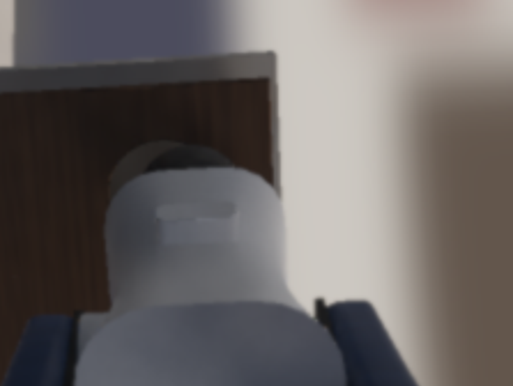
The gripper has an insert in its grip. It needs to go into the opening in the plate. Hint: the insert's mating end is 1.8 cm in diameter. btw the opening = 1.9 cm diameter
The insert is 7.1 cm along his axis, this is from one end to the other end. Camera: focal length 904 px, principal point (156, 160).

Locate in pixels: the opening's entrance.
(164, 195)
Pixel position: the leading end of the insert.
(191, 195)
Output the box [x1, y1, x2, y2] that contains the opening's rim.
[108, 141, 219, 249]
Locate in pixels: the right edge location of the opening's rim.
(220, 196)
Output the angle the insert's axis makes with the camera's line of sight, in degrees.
18
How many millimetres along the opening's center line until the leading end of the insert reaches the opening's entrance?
Can't tell exactly when looking along the axis: roughly 0 to 4 mm. A side view would settle it.
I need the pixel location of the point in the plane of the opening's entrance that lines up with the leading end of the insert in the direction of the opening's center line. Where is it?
(190, 194)
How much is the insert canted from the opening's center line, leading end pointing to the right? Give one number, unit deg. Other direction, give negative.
-1
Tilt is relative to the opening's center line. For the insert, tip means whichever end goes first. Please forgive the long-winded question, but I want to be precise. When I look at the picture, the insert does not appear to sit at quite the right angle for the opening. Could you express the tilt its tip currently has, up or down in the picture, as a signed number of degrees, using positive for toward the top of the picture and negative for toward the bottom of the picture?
+3°
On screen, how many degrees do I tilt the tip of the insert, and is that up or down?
3°, down
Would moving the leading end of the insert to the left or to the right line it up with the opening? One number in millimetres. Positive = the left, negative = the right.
4.5
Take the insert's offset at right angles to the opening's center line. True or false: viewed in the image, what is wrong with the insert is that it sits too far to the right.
True
